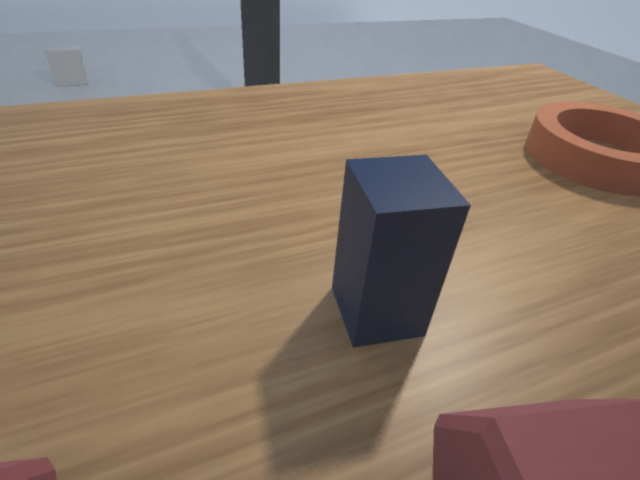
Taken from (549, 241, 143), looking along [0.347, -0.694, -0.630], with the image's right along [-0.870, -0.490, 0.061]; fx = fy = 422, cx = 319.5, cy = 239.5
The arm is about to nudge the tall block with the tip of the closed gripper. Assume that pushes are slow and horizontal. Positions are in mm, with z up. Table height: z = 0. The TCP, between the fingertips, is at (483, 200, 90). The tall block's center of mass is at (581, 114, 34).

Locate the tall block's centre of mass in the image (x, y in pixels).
(388, 253)
